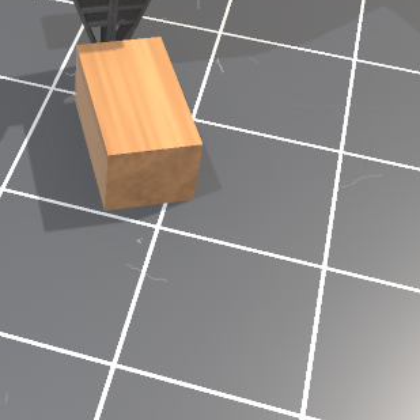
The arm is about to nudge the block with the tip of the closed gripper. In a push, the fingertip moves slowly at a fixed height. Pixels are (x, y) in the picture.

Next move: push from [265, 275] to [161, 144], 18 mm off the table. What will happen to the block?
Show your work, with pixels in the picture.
In the picture, it goes mostly up.
The center of mass is at [133, 120]. Projected to the push's height, it's at [134, 111].
The push's line passes through the center of mass.
Pushing up, through the center of mass, slides it with almost no turn.
Answer: It slides along with almost no turn.
